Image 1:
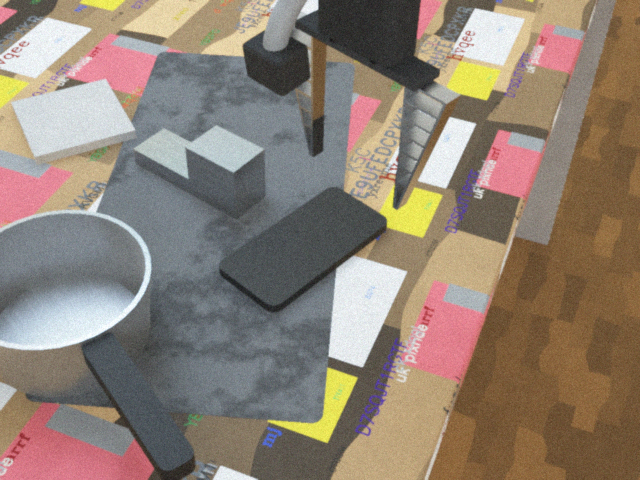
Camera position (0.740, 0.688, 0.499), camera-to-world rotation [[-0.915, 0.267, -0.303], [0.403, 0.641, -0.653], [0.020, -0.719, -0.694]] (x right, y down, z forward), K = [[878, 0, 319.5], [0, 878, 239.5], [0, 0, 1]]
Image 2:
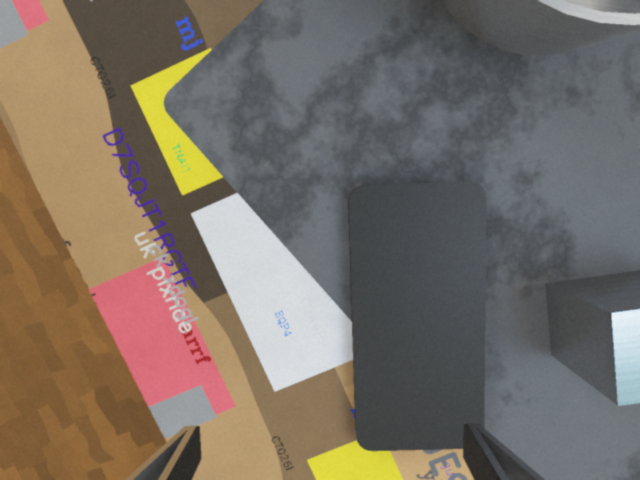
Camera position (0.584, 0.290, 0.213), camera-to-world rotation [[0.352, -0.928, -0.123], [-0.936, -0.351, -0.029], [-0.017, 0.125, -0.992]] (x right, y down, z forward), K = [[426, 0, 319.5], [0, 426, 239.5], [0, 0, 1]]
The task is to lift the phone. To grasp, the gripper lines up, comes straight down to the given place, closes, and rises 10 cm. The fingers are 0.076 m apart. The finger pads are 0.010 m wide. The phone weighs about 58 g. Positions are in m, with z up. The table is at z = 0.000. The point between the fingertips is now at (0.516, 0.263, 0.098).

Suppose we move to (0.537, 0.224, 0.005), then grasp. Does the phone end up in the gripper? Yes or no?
Yes
